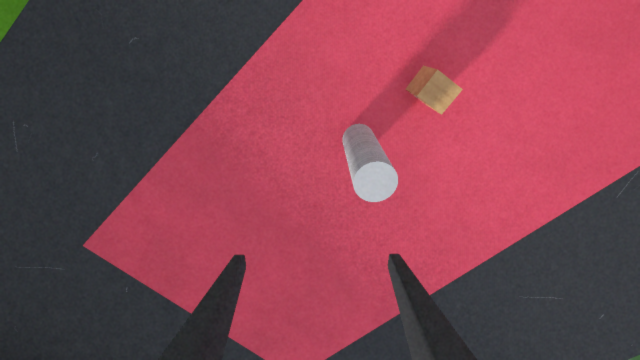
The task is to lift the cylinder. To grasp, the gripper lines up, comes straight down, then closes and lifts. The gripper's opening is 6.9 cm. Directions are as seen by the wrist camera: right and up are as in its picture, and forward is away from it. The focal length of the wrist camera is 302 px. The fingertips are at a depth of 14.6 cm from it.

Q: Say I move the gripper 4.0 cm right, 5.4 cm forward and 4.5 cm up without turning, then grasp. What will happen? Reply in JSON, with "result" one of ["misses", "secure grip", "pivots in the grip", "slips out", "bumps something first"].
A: {"result": "secure grip"}

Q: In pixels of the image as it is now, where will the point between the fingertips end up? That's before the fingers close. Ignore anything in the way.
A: (378, 170)

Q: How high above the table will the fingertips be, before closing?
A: 5.4 cm

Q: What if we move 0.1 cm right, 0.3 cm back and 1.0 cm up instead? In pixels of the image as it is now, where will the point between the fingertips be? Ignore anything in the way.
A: (318, 240)

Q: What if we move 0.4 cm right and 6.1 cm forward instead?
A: (323, 236)
